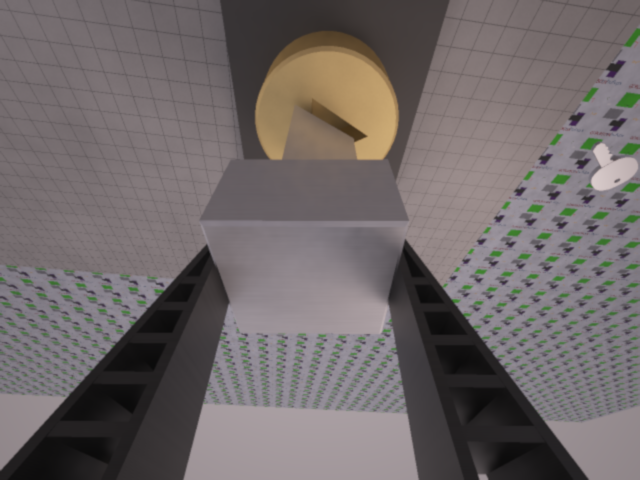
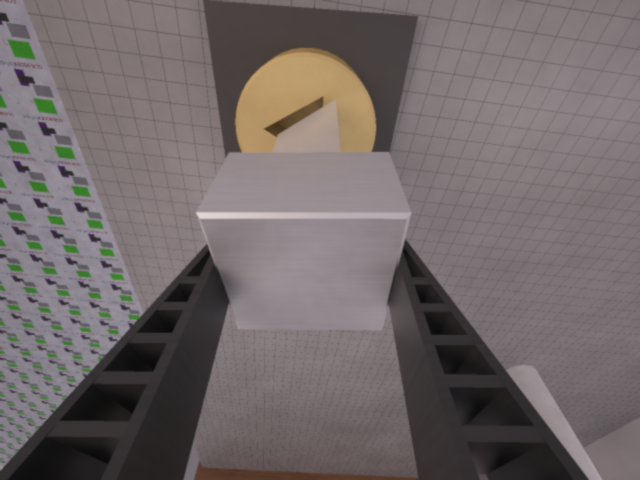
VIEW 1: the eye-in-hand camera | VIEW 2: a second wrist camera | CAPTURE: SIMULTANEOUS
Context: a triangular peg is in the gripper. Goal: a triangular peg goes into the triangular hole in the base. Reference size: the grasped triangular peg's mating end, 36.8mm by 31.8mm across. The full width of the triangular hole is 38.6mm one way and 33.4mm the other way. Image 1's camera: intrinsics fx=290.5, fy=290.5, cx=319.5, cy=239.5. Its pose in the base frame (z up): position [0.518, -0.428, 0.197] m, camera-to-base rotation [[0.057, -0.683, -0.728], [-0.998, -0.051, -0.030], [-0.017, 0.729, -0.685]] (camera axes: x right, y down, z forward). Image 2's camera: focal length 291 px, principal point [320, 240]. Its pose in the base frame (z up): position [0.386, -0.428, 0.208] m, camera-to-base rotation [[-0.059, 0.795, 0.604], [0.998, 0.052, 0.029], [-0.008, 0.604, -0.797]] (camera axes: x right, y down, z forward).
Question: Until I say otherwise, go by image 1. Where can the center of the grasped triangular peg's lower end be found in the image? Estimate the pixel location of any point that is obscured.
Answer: [315, 137]

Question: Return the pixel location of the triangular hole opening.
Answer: [330, 134]

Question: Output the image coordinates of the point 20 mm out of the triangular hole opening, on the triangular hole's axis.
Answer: [330, 152]

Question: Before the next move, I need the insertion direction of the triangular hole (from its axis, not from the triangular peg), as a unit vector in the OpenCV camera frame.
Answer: [0.02, -0.73, 0.68]

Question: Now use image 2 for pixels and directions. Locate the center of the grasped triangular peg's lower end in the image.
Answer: [315, 133]

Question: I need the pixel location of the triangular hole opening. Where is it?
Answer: [302, 131]

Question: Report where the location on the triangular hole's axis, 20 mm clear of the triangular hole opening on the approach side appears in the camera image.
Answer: [299, 143]

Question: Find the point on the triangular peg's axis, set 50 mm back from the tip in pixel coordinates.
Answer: [313, 179]

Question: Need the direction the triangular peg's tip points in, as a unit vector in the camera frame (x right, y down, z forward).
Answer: [0.01, -0.67, 0.74]

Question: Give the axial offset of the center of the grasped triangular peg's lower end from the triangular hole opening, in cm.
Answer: 0.45 cm

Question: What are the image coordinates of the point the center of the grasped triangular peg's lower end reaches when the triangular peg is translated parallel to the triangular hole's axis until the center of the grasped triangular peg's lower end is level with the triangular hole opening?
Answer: [316, 131]

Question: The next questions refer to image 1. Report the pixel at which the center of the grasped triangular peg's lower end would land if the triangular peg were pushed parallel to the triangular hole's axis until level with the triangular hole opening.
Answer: [316, 134]

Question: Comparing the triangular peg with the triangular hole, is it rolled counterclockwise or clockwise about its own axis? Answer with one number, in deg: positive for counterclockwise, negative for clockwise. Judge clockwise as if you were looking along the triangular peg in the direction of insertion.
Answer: 4

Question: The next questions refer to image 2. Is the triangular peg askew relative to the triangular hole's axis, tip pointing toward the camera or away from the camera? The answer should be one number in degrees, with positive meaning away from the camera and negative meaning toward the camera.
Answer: -5

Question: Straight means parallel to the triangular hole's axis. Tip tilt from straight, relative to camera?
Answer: 5° toward the camera.

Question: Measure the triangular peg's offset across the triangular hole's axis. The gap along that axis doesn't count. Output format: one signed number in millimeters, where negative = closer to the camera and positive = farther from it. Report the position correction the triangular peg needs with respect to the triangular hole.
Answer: 1.3

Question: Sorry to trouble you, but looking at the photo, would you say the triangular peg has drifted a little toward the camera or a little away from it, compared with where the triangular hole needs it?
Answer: toward
